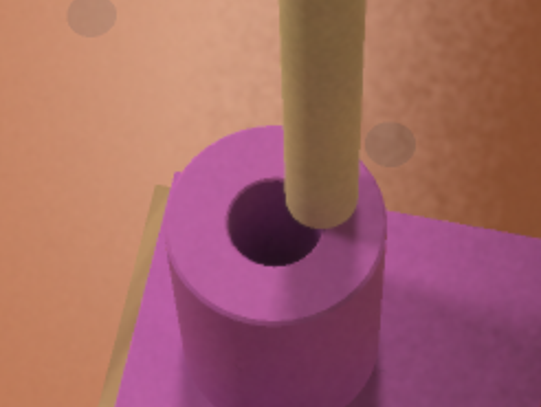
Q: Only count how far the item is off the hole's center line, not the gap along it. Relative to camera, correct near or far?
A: Near
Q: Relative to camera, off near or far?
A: Far
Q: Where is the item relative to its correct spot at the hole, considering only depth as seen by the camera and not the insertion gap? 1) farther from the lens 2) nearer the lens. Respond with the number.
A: 1
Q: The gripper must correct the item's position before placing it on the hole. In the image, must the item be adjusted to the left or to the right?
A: To the left
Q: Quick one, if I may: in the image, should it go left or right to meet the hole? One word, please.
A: left
